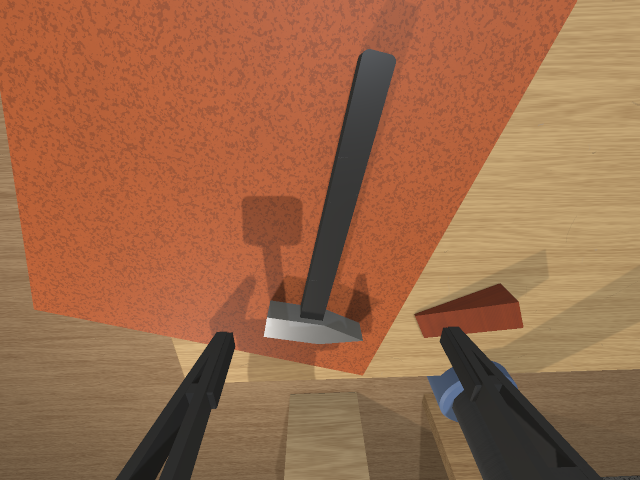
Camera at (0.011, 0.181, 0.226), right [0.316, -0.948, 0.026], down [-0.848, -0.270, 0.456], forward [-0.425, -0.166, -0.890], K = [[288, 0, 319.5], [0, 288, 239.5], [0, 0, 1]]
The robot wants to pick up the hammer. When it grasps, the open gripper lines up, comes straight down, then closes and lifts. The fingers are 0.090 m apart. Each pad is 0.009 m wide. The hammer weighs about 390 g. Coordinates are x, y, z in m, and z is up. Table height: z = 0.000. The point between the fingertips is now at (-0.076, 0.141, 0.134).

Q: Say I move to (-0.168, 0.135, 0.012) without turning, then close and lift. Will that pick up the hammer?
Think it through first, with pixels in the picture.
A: Open fingertips: (253, 310) and (347, 308)
Their height above the table: 0.012 m
Way in: clear.
The fingers overlap it by 0.012 m from their tips.
Width at the pads: 0.054 m
Once gripped, the pads press on it about 10° from head-on.
Weight: about 390 g
Center of mass: (309, 311), 0.018 m horizontally from the middle of where it's gripped
The pads can hold that.
Answer: Yes

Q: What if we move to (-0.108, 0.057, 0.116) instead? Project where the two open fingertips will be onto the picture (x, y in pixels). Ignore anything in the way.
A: (376, 384) and (527, 380)

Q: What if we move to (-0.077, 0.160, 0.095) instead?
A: (216, 279) and (381, 276)

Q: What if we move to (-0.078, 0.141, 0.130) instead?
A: (235, 335) and (435, 330)

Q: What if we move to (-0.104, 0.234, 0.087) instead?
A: (81, 275) and (241, 272)
